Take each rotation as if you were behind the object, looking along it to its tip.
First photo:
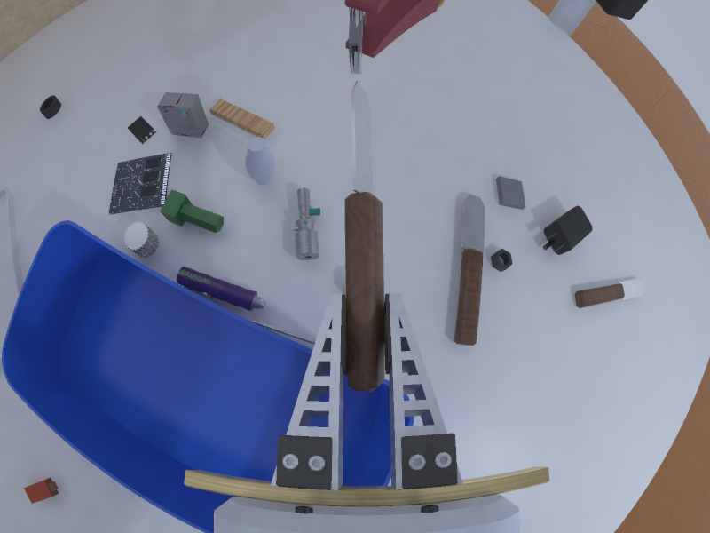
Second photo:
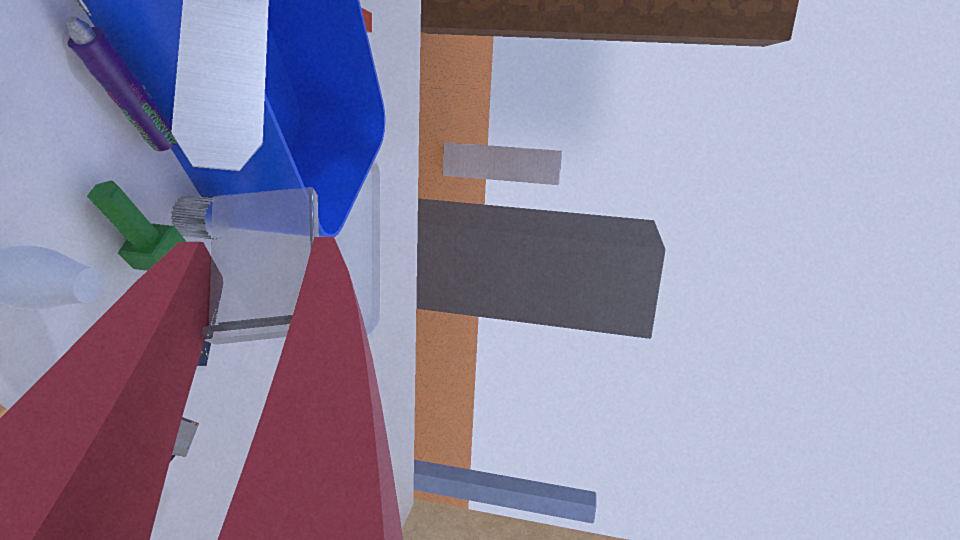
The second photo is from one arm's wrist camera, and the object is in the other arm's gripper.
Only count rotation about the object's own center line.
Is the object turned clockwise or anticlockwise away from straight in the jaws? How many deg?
Anticlockwise, 20°
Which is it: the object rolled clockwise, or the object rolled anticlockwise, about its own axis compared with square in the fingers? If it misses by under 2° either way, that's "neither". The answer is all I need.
Anticlockwise
